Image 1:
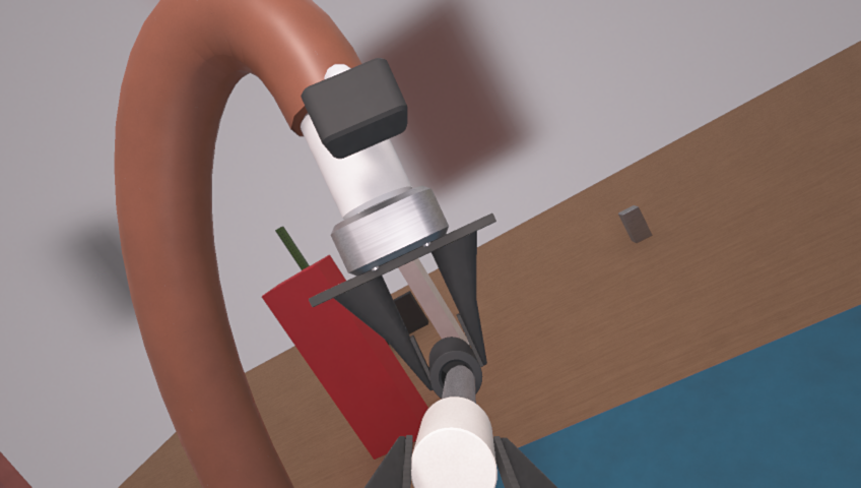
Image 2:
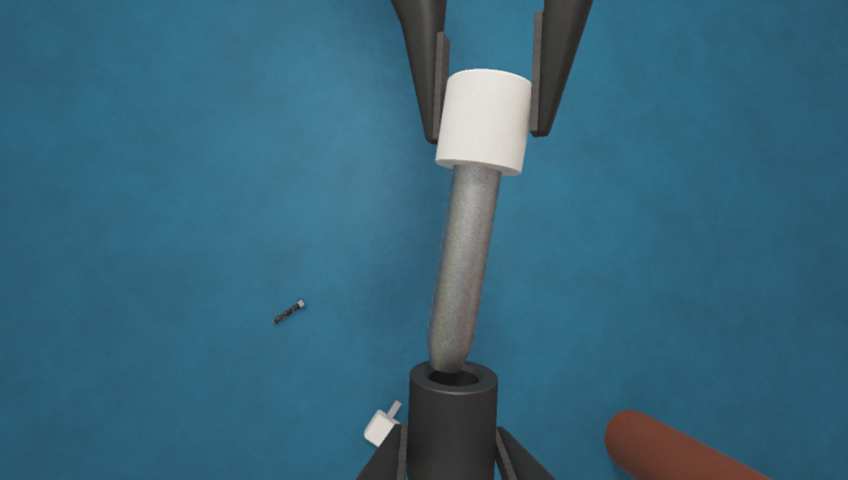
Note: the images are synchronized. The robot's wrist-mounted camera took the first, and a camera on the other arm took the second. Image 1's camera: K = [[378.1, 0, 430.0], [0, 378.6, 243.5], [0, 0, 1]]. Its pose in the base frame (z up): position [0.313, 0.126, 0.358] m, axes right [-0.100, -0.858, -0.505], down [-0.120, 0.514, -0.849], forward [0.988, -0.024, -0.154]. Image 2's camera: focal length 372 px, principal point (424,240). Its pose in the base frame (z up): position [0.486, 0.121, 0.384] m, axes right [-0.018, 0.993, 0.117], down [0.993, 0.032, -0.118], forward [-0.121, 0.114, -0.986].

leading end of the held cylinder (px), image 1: (460,375)

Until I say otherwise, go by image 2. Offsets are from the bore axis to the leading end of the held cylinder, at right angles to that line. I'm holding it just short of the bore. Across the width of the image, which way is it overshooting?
To the left.

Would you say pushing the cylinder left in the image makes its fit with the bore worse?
Yes

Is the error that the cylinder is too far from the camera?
No

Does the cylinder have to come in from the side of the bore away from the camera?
No

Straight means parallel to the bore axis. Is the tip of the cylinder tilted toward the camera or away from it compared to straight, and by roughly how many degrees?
Away from the camera, 3°

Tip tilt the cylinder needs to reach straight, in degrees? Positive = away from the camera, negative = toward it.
-3°
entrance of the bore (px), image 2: (453,373)
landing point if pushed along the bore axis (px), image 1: (460,373)
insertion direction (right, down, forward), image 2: [-0.04, 1.00, 0.03]
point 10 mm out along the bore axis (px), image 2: (454,345)
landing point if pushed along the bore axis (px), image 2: (445,374)
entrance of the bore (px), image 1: (456,377)
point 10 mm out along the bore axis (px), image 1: (457,383)
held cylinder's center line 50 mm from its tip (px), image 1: (457,413)

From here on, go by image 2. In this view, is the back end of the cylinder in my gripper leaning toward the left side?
No

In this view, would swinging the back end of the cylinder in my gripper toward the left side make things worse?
No
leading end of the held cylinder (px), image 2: (445,365)

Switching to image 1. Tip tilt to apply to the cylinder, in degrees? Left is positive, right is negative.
+7°

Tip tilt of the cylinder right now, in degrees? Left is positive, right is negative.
-7°
